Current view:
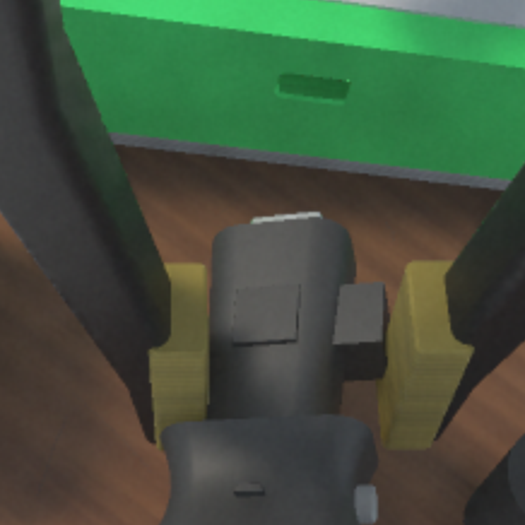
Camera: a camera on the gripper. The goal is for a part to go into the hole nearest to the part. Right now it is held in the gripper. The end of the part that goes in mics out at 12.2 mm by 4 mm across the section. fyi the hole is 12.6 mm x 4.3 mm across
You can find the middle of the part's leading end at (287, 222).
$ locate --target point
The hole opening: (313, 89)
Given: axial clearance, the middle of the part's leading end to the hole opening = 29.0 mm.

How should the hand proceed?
Tilt the part's back end 3.9° right, pivoting on its tip. Roll it 22.3° clockwise, as seen from its back end. Shift the part 4.8 mm right and 0.7 mm closer to the camera. Then push it straight in.

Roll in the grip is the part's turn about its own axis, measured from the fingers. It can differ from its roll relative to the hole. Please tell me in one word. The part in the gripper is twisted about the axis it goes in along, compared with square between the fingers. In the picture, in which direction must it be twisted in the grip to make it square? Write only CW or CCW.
CW
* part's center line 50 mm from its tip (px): (266, 490)
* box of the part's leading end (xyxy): [251, 211, 323, 233]
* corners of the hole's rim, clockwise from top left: (281, 75), (351, 84), (345, 103), (276, 94)
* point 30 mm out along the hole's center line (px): (316, 223)
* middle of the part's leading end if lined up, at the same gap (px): (316, 218)
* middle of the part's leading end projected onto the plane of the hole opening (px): (286, 94)
